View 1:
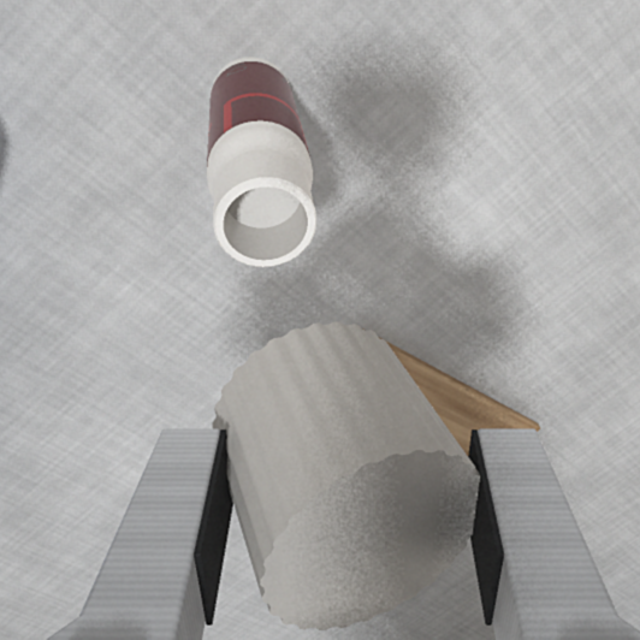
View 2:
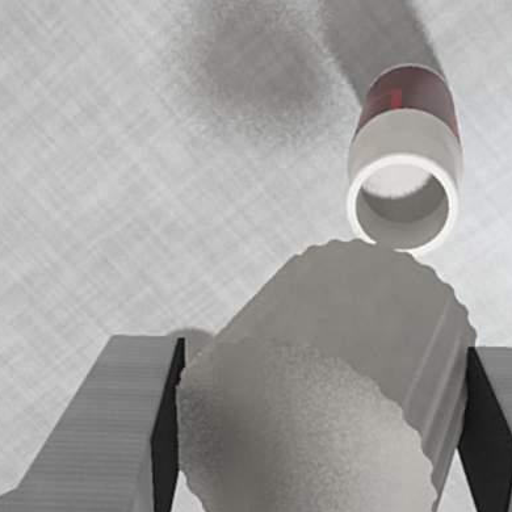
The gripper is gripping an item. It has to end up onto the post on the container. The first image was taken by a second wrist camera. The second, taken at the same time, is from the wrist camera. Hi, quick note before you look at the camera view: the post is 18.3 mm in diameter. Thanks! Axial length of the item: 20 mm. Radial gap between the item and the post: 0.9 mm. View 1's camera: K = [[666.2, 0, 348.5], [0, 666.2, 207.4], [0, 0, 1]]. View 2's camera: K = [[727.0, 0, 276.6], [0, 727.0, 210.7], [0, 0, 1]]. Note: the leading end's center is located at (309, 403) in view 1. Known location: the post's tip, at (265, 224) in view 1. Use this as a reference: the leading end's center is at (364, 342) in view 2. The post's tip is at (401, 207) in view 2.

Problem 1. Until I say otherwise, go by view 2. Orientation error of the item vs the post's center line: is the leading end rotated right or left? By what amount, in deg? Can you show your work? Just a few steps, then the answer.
Leading end at (364, 342)
20 mm back along its center line: (294, 461)
If it were straight, that would be at (347, 471)
The difference has a component of 54.4 px left
At about 12.14 px/mm, that's 54.4 / 12.14 = 4.5 mm
Its tail end leans asin(4.5 / 20) = 13° that way, so its leading end points right
Final answer: Right, 13°
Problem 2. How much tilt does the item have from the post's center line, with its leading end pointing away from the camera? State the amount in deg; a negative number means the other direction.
-1
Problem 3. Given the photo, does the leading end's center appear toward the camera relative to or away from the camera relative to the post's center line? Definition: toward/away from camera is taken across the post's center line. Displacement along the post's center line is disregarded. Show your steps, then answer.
View 2: leading end at (364, 342), post at (401, 207)
View 1: leading end at (309, 403), post at (265, 224)
Let g be the gap along the axis, d the offset away from view 2's camera, and s the offset to the right in view 2
s ≈ -2.9 mm
In view 2 it looks 14.6 mm out along the axis: 0.36 g + 0.93 d + 0.03 s = 14.6
In view 1 it looks 22.4 mm out along the axis: 0.5 g - 0.87 d - 0.04 s = 22.4
Solving: g = 43.1 mm, d = -0.9 mm
Final answer: Toward
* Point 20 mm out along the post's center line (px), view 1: (273, 289)
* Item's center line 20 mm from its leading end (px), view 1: (377, 540)
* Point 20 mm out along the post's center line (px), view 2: (397, 261)
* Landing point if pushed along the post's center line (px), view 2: (383, 200)
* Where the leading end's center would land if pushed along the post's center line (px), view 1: (282, 228)
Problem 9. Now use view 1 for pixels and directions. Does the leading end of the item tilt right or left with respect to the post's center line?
Left
